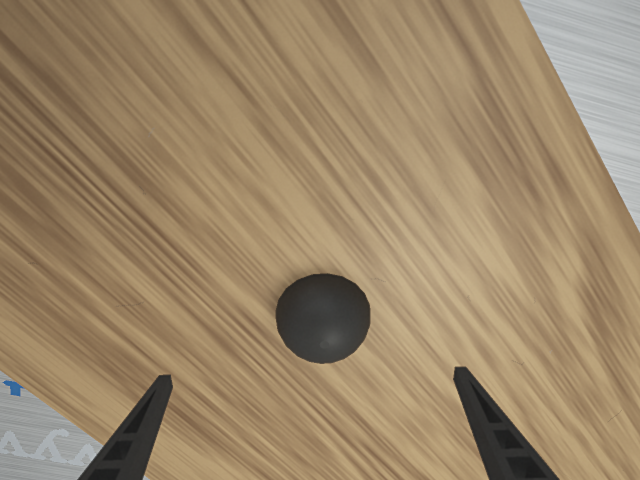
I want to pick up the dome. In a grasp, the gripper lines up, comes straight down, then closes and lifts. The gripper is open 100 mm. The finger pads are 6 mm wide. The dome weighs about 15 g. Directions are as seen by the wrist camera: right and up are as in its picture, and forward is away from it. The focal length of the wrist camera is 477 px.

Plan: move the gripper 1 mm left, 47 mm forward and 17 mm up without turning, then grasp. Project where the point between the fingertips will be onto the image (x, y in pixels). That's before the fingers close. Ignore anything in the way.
[313, 309]

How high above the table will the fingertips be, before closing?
8 mm

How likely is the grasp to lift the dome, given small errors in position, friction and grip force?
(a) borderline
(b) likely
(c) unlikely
a

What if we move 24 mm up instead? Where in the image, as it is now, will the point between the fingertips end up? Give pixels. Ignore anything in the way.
[313, 307]

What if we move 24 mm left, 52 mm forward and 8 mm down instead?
[262, 361]

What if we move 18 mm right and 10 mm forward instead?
[362, 369]

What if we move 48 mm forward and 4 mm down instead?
[314, 356]

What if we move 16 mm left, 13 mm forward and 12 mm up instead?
[272, 334]

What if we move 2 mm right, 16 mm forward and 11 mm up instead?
[317, 337]

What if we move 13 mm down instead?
[313, 414]

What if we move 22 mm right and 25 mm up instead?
[375, 307]
